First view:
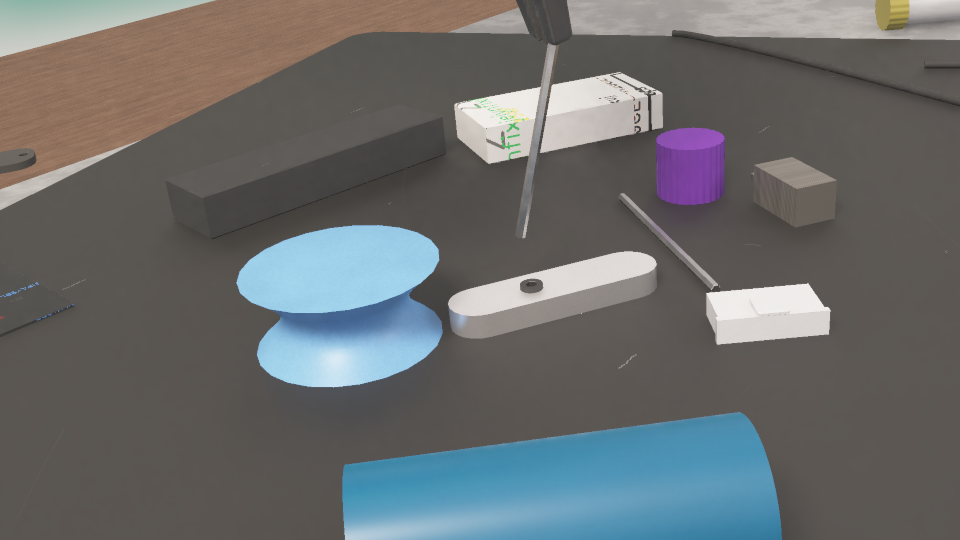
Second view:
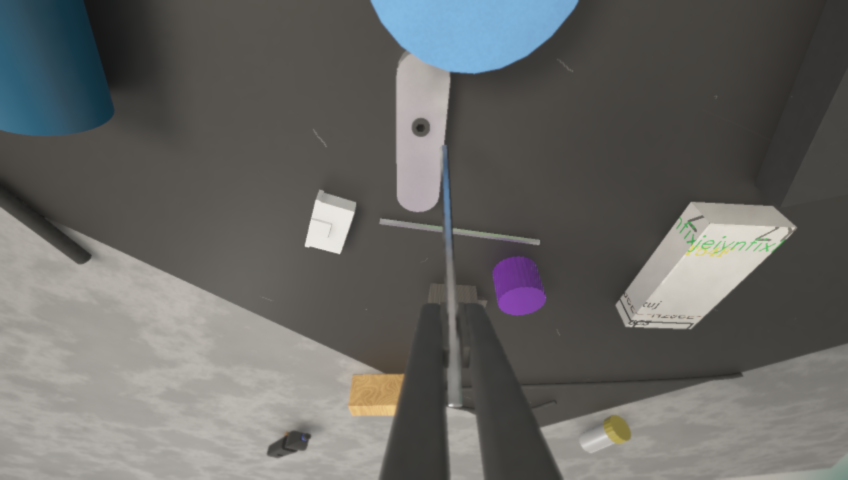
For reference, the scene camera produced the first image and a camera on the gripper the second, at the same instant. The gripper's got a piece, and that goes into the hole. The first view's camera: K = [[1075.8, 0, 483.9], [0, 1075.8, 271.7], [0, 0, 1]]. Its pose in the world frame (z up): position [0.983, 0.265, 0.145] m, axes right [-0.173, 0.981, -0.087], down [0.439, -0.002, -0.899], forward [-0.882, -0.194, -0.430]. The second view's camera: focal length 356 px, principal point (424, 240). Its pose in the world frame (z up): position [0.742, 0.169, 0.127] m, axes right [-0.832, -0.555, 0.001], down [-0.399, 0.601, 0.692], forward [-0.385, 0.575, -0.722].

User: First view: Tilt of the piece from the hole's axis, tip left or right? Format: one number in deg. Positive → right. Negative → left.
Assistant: -13.7

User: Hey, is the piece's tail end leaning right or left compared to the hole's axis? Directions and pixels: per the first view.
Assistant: Right

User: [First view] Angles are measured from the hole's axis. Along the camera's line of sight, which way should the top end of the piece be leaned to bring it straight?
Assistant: Toward the camera

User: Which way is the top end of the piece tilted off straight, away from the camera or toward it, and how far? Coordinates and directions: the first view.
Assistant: Away from the camera, 6.3 degrees

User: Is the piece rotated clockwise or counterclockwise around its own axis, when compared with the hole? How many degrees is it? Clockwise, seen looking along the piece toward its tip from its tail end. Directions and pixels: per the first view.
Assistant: Unclear from this view: somewhere between 4.0 deg clockwise and 25.0 deg counterclockwise. A closer look or another angle would help.

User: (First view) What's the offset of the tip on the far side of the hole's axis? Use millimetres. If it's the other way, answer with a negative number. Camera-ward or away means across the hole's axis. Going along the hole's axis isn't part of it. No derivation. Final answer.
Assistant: 7.5

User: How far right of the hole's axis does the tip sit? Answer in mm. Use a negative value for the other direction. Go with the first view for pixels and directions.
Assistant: -2.2

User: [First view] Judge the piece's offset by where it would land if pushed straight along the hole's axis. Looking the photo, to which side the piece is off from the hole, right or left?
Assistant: Left
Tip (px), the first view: (519, 237)
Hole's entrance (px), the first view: (531, 283)
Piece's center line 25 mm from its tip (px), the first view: (534, 153)
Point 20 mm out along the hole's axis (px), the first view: (526, 219)
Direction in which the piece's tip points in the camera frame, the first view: [-0.15, 0.93, 0.33]
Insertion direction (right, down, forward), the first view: [0.09, 0.90, 0.43]
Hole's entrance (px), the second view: (420, 128)
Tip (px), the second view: (444, 147)
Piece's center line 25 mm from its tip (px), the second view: (446, 208)
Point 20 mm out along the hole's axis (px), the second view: (420, 158)
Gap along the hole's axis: 11.4 mm
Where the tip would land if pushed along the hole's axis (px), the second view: (442, 131)
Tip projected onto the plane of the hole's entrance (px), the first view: (522, 272)

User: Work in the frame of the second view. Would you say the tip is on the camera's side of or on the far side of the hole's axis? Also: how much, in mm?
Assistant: 1.4 mm to the far side

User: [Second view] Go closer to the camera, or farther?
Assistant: Closer.
